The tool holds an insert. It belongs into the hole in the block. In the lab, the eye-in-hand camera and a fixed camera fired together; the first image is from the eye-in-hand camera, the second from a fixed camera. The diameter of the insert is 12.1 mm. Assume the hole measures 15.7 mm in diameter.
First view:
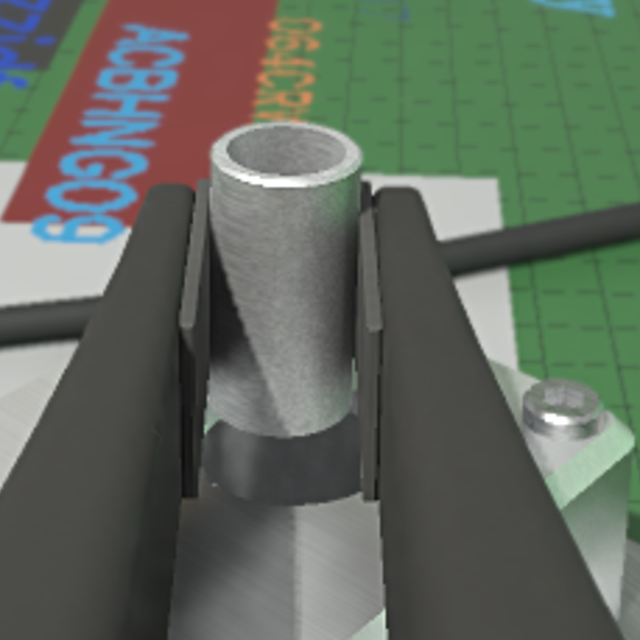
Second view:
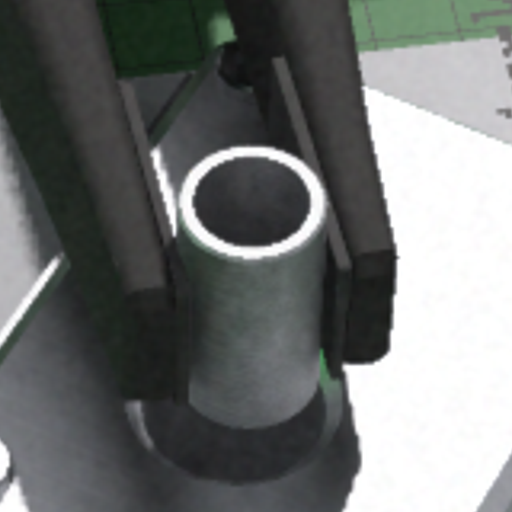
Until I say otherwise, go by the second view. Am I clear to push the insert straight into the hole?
Yes. It's lined up and straight, so push it straight in.
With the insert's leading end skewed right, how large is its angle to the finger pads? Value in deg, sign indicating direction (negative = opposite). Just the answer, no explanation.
1
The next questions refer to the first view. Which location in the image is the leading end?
(280, 395)
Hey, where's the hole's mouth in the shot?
(292, 437)
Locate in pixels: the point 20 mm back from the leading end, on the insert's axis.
(285, 177)
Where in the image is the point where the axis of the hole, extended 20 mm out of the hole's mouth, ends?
(293, 224)
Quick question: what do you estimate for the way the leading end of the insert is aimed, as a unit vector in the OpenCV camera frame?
[-0.02, 0.94, 0.33]
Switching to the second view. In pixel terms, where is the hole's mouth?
(234, 398)
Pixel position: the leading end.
(248, 370)
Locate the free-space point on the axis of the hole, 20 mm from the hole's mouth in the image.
(240, 247)
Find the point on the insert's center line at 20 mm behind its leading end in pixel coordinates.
(251, 220)
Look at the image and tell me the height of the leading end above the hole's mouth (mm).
3.9 mm
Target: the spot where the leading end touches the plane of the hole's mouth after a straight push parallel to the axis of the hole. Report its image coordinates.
(246, 398)
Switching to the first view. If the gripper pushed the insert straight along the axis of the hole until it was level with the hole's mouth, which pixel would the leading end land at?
(280, 435)
